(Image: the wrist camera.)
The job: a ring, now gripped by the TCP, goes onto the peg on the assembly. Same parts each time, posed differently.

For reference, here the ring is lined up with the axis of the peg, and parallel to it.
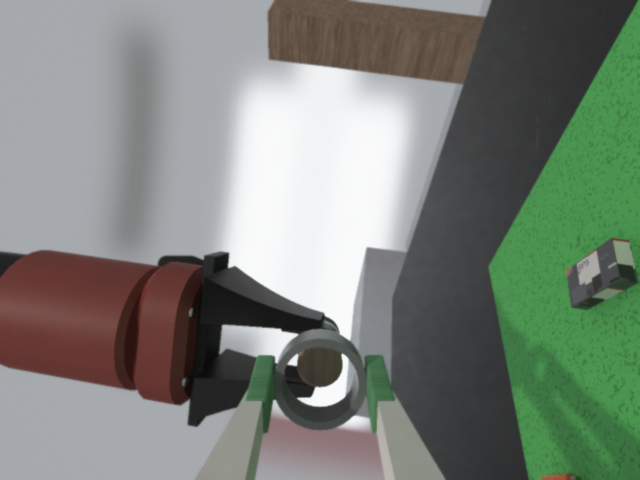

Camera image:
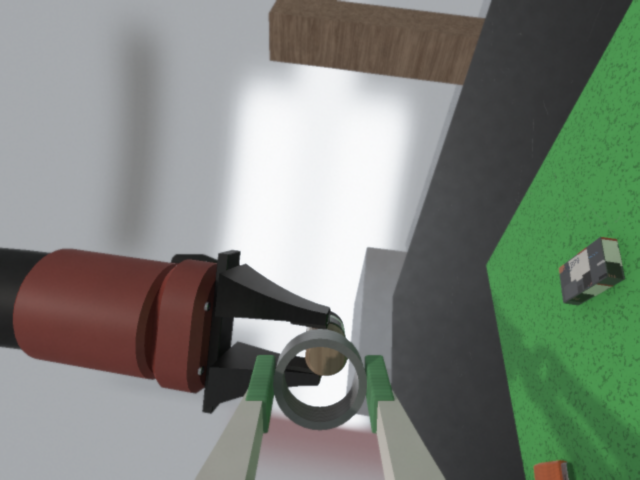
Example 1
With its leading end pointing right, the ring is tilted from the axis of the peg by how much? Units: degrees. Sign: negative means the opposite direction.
-0.4
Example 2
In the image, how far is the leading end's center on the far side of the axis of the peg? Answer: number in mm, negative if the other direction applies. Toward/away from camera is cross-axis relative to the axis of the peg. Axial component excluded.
0
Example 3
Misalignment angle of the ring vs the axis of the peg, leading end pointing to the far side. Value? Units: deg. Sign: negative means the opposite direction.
0.0
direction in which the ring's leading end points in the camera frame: [-0.01, -0.07, 1.00]
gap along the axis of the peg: 21 mm
